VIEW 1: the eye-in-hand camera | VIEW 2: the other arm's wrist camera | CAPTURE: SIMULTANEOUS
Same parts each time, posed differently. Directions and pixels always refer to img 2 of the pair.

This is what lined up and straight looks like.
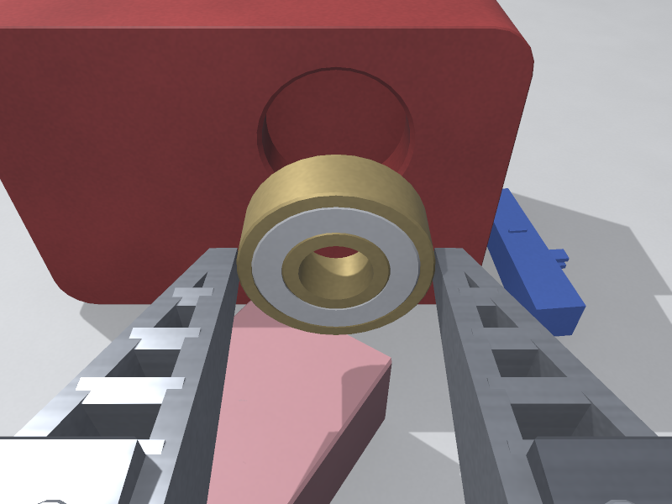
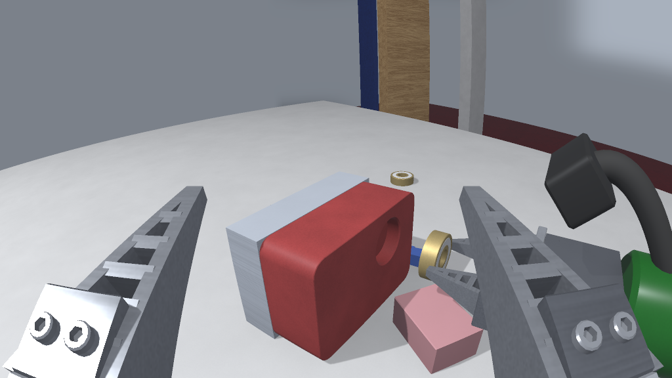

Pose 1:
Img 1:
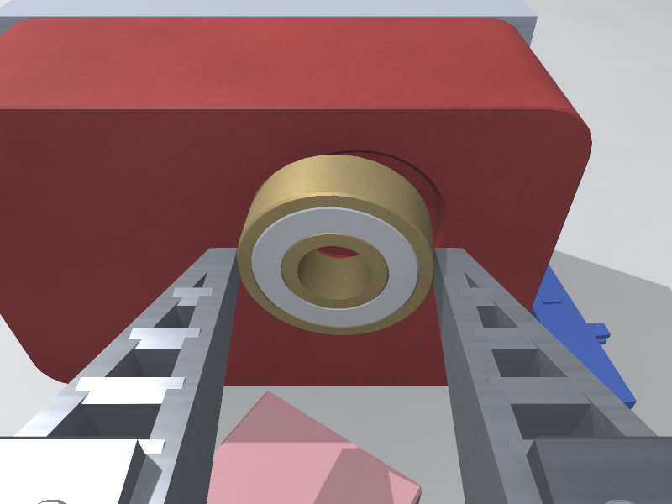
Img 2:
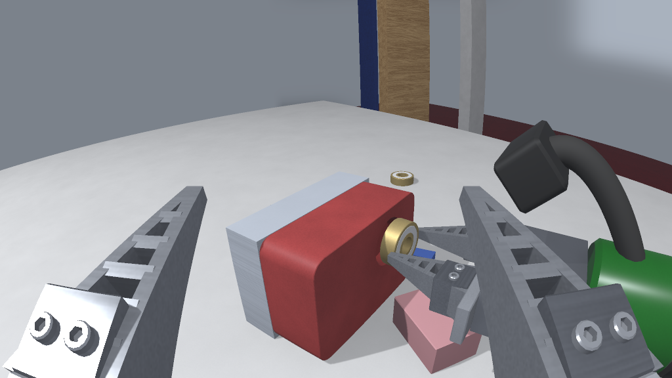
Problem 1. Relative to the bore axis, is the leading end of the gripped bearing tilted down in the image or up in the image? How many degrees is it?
up, 3 degrees
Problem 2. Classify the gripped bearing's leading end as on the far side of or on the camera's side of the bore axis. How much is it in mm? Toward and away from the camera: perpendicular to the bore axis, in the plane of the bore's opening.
camera's side, 4.1 mm
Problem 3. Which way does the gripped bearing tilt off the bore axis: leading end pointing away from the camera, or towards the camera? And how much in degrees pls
away, 4 degrees
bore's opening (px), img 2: [388, 241]
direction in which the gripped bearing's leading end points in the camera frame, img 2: [-0.75, -0.23, 0.62]
